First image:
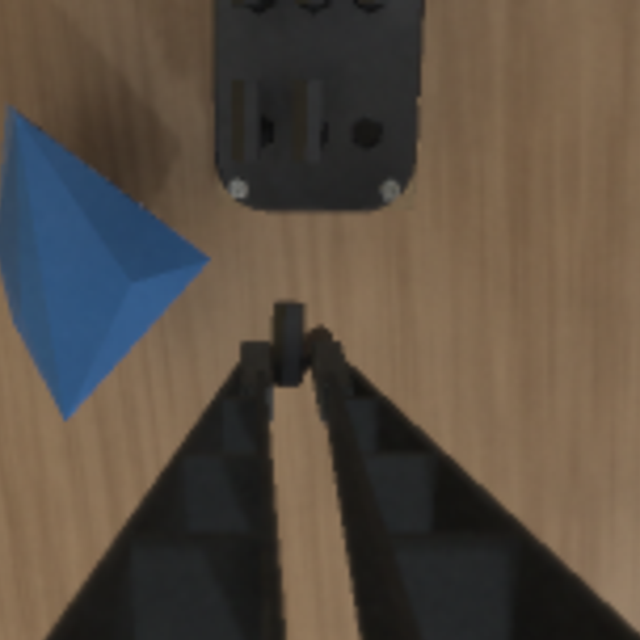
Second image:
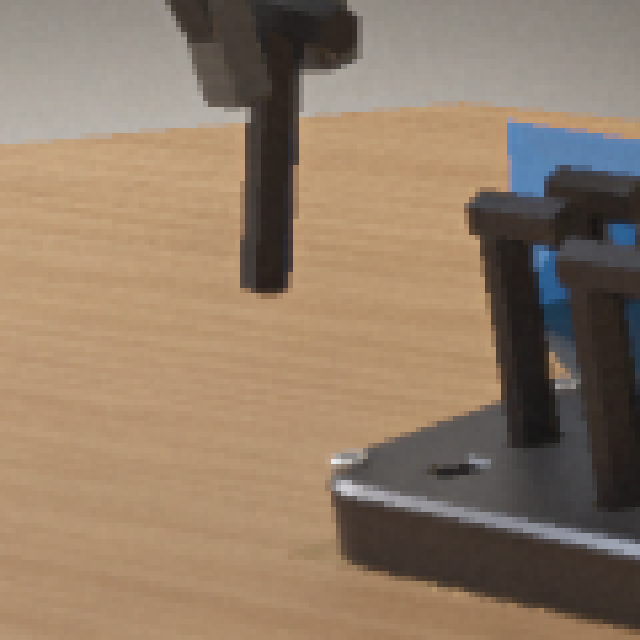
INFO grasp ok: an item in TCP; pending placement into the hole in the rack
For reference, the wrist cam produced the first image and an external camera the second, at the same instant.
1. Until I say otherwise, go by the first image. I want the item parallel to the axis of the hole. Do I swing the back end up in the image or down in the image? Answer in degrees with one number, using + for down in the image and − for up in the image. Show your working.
Leading end at (320, 338)
30 mm back along its center line: (290, 364)
If it were straight, that would be at (315, 387)
The difference has a component of 20.7 px up in the image
At about 5.19 px/mm, that's 20.7 / 5.19 = 4.0 mm
Its back end leans asin(4.0 / 30) = 8° that way, so its leading end points down in the image
=> 8
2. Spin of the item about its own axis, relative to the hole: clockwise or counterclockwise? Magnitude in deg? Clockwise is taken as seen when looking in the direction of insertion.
Can't tell exactly from this view: somewhere between 15 deg clockwise and 19 deg counterclockwise. I'd look again from closer, or from another side.
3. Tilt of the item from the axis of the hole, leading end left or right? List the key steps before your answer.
Leading end at (320, 338)
30 mm back along its center line: (290, 364)
If it were straight, that would be at (315, 387)
The difference has a component of 25.9 px left
At about 5.51 px/mm, that's 25.9 / 5.51 = 4.7 mm
Its back end leans asin(4.7 / 30) = 9° that way, so its leading end points right
=> Right
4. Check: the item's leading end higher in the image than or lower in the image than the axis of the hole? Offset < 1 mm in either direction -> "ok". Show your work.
Leading end at (320, 338), hole at (366, 132)
Gap along the axis ≈ 13.7 mm
Pushed straight in, it lands at (322, 321)
Its miss has a component of 188.8 px down in the image
Scale that way ≈ 4.5 px/mm
Offset = 188.8 / 4.5 = 42.0 mm
=> Lower
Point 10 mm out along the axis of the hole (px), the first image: (367, 137)
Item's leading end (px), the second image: (265, 290)
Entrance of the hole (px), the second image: (458, 466)
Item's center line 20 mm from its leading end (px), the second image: (273, 123)
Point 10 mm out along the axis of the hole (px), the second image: (444, 381)
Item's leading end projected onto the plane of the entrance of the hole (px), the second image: (284, 401)
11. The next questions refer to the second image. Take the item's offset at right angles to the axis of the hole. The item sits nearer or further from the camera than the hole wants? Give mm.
Further, 38.7 mm.
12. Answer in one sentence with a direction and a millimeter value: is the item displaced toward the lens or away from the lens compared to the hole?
It is displaced 38.7 mm away from the lens.
